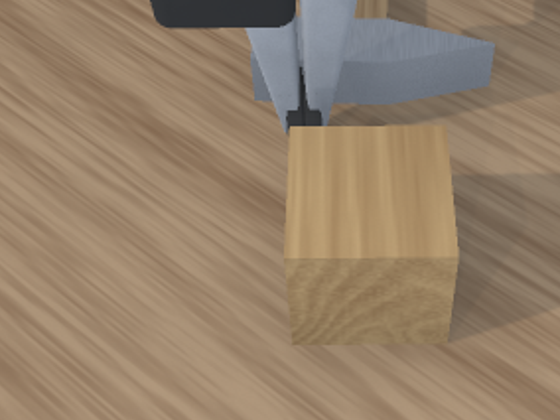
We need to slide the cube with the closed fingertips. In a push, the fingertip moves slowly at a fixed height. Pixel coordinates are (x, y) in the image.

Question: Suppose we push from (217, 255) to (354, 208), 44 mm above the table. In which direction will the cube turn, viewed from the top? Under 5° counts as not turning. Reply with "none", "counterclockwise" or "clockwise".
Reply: none
